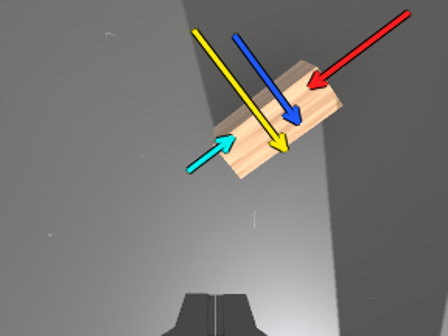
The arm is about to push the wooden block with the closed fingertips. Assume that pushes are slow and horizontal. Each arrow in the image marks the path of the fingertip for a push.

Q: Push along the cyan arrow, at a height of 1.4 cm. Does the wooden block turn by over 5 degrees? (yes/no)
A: no
